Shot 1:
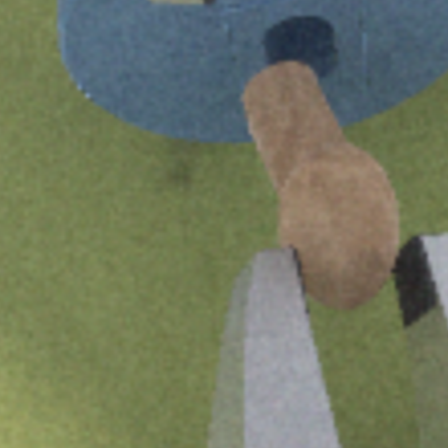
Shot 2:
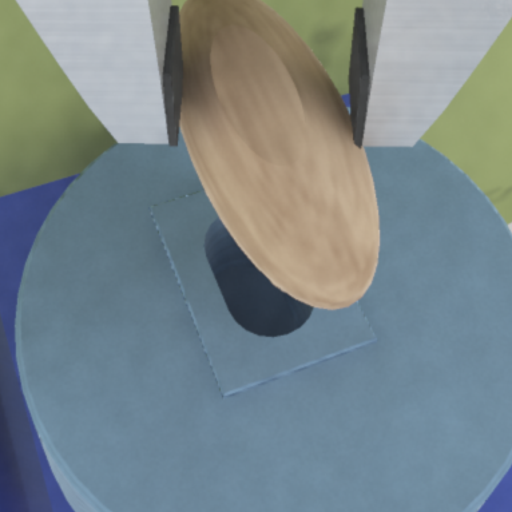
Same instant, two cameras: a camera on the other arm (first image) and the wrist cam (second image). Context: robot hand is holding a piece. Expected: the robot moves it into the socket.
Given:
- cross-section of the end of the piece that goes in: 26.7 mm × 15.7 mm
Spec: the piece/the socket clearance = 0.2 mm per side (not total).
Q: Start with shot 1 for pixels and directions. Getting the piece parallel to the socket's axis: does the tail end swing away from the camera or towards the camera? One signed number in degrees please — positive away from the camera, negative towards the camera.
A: +1

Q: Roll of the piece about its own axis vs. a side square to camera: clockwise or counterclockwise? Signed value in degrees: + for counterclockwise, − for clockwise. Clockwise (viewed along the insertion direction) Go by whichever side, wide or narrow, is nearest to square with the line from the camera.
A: -8

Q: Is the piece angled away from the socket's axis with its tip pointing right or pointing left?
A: left

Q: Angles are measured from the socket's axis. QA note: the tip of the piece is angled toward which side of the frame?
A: Left

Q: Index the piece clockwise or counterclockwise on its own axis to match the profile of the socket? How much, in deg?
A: counterclockwise, 1 degree

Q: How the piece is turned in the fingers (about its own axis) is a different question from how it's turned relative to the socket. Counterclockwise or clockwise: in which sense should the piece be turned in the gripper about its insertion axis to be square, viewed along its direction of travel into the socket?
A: Clockwise

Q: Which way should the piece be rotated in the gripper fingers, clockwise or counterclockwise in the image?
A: Clockwise

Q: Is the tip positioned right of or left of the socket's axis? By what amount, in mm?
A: left, 6.3 mm

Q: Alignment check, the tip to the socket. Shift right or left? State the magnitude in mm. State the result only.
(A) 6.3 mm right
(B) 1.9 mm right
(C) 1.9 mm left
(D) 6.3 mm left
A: A
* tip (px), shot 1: (279, 98)
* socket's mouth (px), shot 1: (300, 51)
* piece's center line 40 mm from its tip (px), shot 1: (352, 257)
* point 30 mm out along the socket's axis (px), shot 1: (323, 170)
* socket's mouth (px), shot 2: (258, 269)
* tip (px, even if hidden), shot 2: (295, 229)
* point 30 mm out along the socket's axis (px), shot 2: (266, 178)
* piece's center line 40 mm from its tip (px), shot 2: (261, 110)
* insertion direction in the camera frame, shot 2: [-0.03, 0.61, 0.79]
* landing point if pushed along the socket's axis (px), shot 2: (291, 259)
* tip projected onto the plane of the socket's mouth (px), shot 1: (272, 56)

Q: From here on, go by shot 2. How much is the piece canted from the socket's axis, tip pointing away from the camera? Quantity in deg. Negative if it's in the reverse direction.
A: +7

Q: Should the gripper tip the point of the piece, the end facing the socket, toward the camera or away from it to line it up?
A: Toward the camera
